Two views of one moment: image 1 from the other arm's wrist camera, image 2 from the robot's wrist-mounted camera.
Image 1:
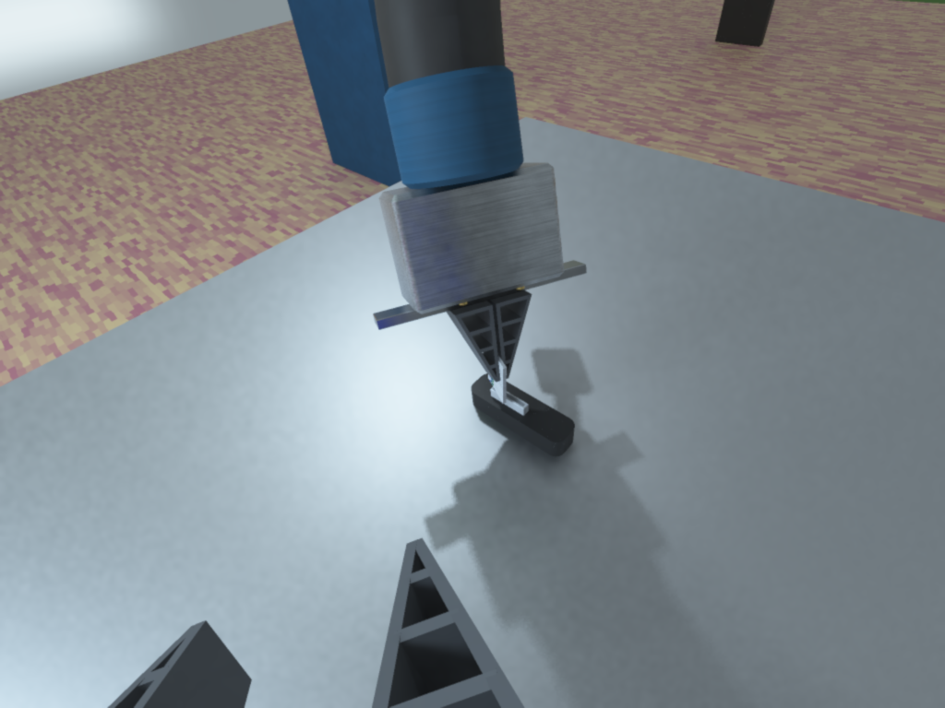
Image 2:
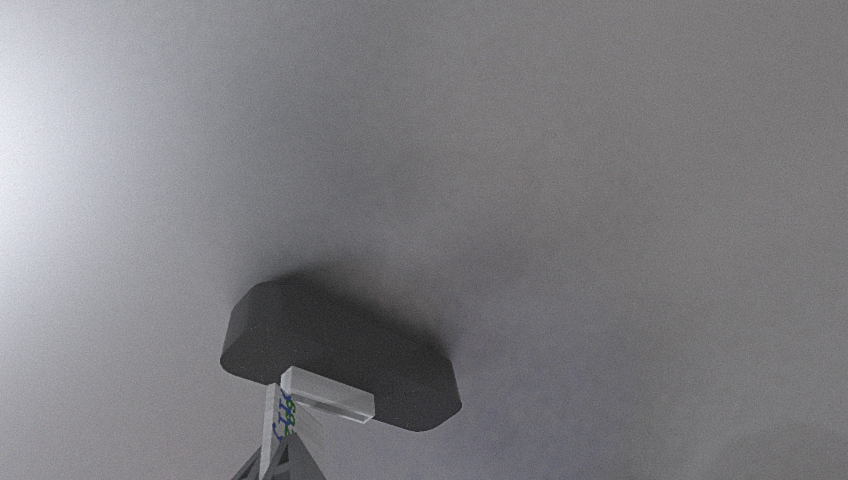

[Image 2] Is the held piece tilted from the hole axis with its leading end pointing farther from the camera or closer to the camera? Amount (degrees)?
1° farther
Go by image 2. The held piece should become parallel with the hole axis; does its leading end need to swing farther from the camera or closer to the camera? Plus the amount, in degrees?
1° closer
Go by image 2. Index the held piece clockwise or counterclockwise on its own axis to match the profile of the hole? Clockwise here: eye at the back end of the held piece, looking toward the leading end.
Counterclockwise
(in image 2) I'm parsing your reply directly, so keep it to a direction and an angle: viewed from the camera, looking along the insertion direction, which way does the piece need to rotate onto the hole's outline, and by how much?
counterclockwise 27°
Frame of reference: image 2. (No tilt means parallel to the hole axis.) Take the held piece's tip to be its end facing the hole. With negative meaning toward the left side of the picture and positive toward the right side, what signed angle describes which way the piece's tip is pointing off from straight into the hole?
-2°
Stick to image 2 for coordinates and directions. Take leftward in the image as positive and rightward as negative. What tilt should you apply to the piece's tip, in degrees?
-2°
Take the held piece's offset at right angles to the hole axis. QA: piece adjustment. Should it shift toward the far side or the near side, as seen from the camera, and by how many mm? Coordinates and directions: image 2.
Far side, 3 mm
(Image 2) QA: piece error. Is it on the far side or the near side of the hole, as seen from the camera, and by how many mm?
Near side, 3 mm
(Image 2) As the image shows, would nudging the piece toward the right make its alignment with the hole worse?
No
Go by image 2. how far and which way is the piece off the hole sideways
8 mm left
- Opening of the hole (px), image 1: (509, 396)
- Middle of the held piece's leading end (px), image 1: (496, 390)
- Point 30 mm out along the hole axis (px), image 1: (507, 363)
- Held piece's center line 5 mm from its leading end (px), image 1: (496, 385)
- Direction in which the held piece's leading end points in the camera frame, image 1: [0.04, 0.72, 0.70]
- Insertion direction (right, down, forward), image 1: [0.08, 0.71, 0.70]
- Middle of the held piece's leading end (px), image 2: (297, 406)
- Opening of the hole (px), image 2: (329, 408)
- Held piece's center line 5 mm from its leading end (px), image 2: (296, 425)
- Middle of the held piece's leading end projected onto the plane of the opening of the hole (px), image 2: (297, 402)
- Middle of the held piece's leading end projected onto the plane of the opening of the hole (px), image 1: (497, 391)
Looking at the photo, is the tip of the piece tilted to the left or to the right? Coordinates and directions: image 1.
To the left.
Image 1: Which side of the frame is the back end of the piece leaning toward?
Right
